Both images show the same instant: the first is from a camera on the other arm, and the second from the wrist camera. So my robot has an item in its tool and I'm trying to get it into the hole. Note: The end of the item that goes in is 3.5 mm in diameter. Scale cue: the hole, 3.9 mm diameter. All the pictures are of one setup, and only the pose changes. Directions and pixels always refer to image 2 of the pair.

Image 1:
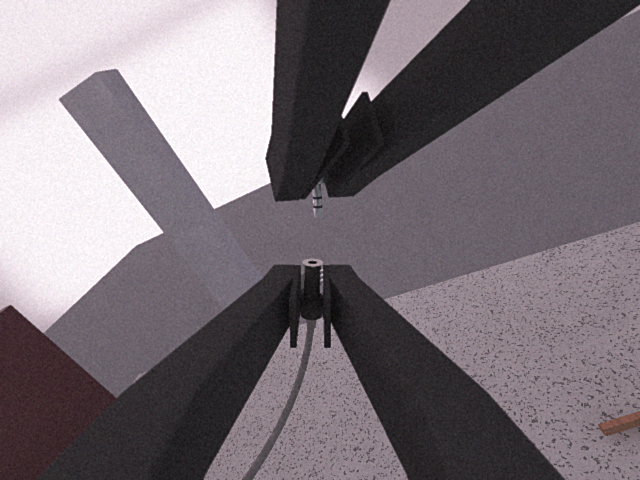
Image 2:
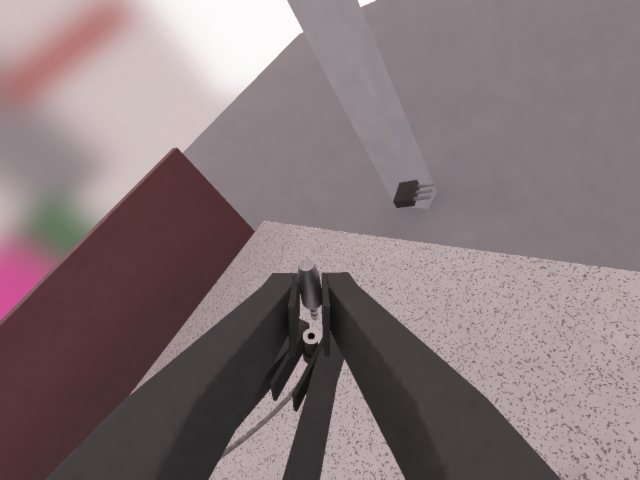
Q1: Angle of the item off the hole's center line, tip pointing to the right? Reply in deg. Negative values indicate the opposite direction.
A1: 5

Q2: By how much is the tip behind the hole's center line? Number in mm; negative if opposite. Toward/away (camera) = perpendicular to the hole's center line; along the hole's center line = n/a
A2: 0

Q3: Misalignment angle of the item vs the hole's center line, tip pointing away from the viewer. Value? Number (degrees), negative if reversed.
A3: -2
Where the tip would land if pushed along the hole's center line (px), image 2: [315, 336]

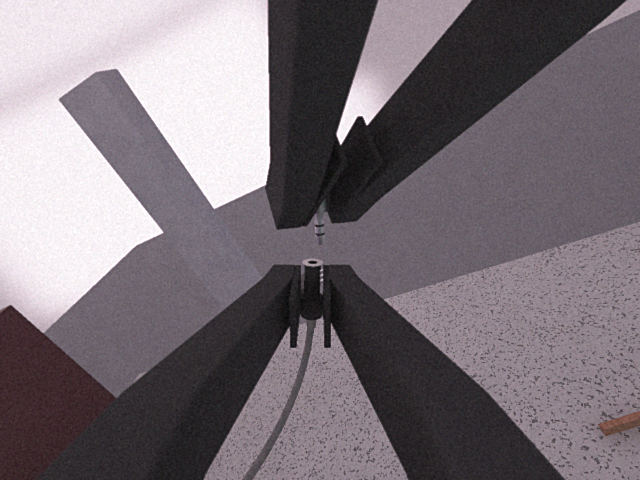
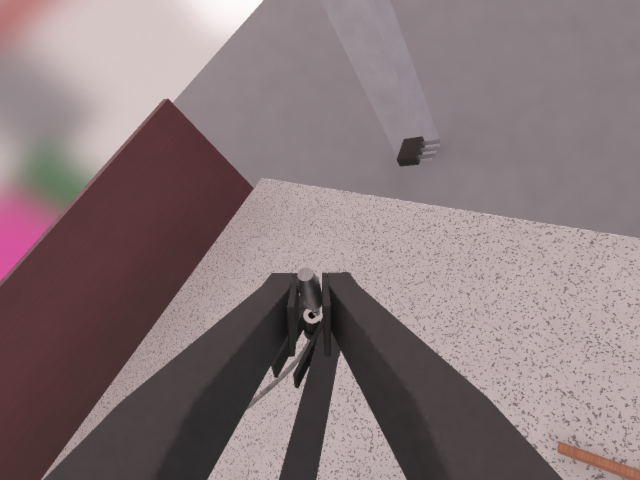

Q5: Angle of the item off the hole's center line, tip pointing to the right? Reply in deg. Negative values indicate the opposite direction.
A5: 6

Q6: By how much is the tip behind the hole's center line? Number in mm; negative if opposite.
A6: -2

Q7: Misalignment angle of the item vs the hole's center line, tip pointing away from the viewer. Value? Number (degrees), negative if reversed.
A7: 0
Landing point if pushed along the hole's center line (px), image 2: [316, 319]
